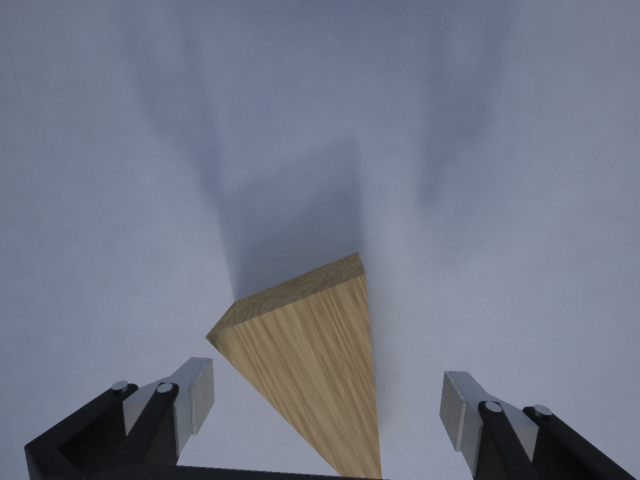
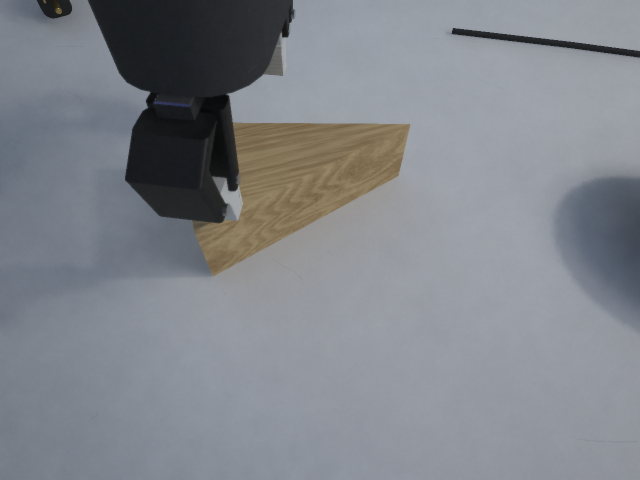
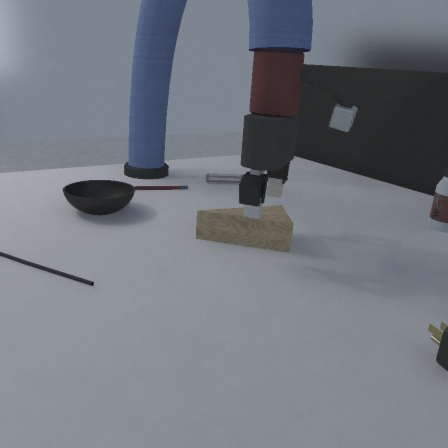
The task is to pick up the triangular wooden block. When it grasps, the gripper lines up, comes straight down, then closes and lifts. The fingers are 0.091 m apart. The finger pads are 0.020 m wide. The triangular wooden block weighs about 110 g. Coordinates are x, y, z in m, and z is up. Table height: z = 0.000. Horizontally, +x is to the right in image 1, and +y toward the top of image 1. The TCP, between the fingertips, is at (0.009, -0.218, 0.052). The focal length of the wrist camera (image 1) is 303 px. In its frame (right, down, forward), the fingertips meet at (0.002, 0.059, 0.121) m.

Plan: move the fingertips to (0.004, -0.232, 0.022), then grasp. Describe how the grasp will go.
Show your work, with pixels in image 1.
Open fingertips: (228, 366) and (407, 376)
Their height above the table: 0.022 m
Way in: clear.
The fingers overlap it by 0.018 m from their tips.
Width at the pads: 0.060 m
Once gripped, the pads press on it about 15° from head-on.
Weight: about 110 g
Center of mass: (321, 359), 0.006 m horizontally from the middle of where it's gripped
The pads can hold that.
Answer: It's held firmly, and lifts cleanly.

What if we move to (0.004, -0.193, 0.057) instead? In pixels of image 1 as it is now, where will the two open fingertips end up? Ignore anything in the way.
(192, 328) and (436, 340)

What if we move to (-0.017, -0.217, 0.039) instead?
(167, 357) and (369, 368)

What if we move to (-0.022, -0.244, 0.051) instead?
(148, 429) and (360, 442)

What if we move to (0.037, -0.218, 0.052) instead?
(281, 382) and (512, 395)
